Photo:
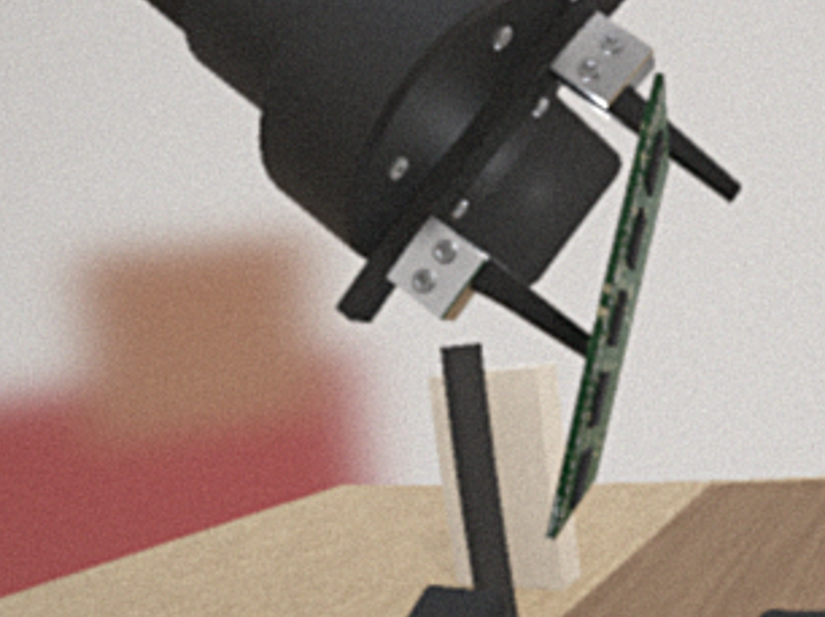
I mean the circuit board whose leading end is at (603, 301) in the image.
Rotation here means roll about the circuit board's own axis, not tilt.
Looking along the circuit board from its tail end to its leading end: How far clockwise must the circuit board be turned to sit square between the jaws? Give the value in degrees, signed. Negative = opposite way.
-24.6

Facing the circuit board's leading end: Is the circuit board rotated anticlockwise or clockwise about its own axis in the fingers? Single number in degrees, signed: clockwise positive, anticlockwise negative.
-24.6

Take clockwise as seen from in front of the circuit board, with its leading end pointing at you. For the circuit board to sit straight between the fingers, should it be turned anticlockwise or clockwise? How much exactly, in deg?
clockwise, 24.6°
